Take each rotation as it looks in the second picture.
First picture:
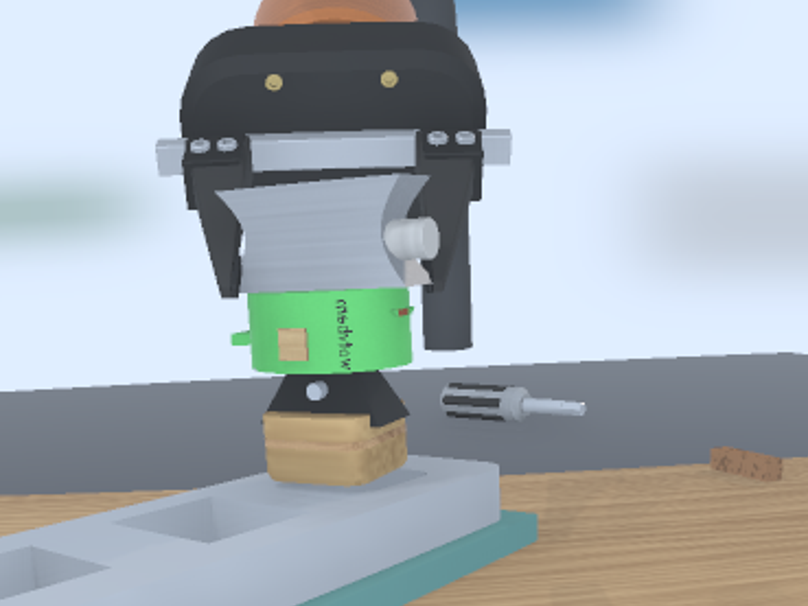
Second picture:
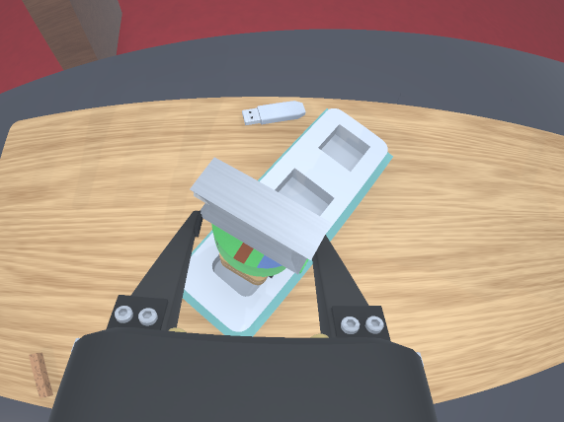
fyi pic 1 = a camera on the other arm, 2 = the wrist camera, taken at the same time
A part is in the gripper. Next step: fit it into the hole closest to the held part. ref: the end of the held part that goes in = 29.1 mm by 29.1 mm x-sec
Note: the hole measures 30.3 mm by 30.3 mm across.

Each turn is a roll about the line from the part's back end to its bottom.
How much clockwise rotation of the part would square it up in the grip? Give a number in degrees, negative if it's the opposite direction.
-29
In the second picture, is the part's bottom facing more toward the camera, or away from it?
Away
